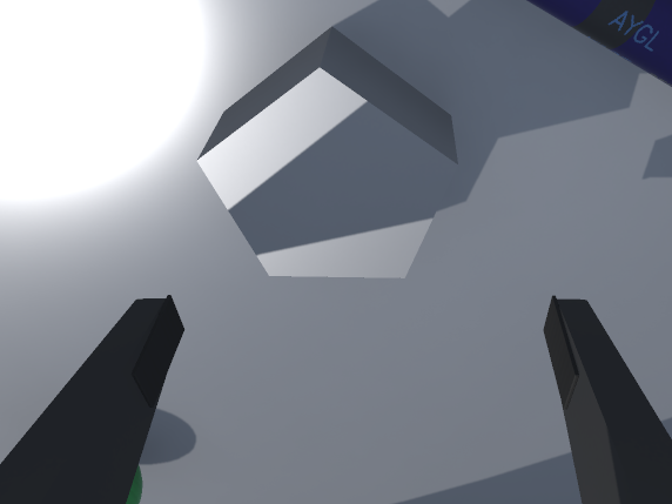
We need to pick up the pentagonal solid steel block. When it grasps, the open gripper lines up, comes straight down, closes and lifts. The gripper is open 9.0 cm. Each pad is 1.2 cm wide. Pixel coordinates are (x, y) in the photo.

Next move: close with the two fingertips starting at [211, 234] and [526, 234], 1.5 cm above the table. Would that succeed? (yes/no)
yes
